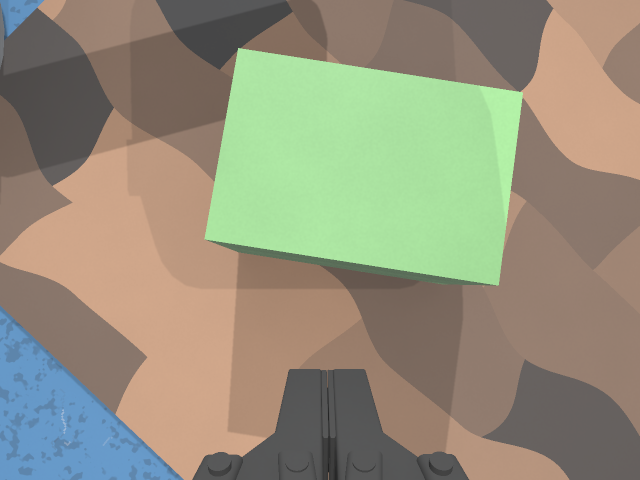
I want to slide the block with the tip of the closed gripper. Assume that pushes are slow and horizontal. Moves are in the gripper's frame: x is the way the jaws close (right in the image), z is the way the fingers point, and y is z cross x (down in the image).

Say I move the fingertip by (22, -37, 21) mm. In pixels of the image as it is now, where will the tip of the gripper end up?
(409, 230)

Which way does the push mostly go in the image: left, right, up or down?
up

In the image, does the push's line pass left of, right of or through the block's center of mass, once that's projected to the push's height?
Right of it

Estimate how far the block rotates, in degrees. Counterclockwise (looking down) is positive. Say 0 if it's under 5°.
19

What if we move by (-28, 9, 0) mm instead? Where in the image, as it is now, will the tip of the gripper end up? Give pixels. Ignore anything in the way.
(222, 420)
